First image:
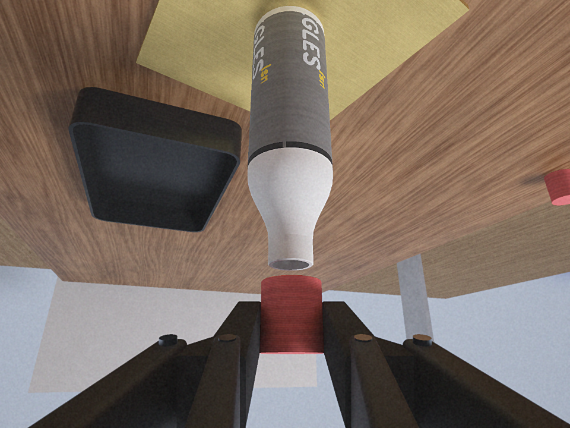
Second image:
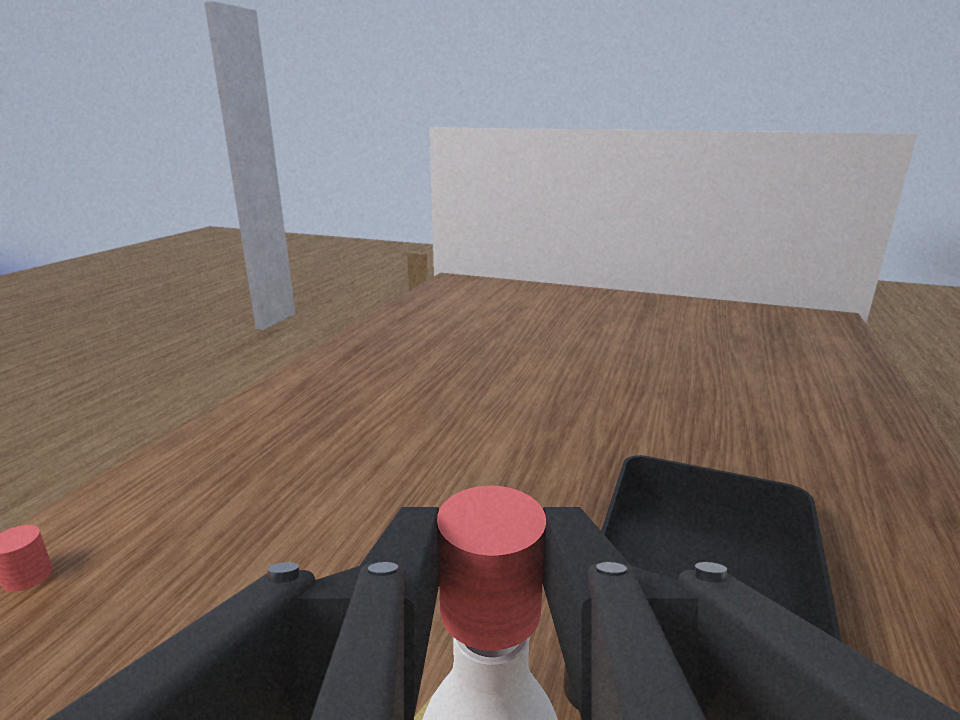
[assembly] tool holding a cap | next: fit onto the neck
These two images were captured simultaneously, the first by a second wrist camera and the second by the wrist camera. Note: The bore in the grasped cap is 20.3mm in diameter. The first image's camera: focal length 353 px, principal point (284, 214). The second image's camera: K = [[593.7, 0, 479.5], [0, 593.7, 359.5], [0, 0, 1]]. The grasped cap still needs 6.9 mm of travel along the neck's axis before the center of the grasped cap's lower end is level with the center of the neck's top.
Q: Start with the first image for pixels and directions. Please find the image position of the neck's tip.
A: (290, 265)
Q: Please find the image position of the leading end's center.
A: (291, 281)
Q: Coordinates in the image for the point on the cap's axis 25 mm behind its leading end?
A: (291, 346)
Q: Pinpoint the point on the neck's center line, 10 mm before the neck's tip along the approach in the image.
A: (290, 289)
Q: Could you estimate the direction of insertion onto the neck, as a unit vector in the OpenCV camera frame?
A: [0.00, -0.92, 0.39]
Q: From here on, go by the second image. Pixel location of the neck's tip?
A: (491, 630)
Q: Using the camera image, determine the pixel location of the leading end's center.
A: (490, 608)
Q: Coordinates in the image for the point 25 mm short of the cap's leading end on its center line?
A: (491, 525)
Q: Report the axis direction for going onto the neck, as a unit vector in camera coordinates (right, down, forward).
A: [0.00, 0.92, 0.39]
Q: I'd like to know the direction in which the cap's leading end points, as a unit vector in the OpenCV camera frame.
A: [0.00, 0.92, 0.39]
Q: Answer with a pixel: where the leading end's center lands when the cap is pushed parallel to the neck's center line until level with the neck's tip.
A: (490, 629)
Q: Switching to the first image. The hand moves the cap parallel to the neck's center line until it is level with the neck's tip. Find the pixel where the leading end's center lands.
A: (291, 265)
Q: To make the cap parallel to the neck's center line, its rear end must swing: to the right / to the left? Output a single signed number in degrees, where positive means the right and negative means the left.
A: 0
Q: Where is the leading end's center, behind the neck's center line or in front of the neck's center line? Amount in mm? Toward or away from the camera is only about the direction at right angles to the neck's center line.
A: 0 mm
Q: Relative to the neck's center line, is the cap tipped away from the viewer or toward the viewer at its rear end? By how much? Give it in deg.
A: 0 deg
